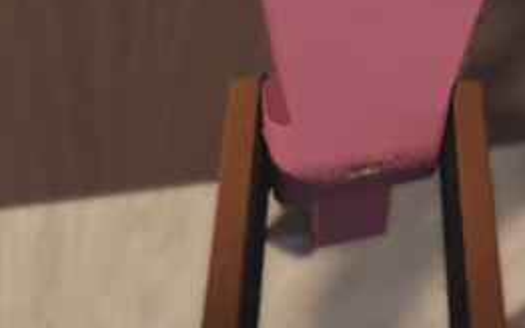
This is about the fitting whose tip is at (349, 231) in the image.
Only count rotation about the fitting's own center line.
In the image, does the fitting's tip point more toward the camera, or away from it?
away

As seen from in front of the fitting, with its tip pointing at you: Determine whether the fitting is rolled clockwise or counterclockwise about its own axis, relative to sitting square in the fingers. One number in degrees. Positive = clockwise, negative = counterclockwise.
15.0

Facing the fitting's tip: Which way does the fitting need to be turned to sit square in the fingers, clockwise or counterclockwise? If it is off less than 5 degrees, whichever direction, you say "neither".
counterclockwise

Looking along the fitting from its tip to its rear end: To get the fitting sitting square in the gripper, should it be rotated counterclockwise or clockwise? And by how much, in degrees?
counterclockwise, 15.0 degrees
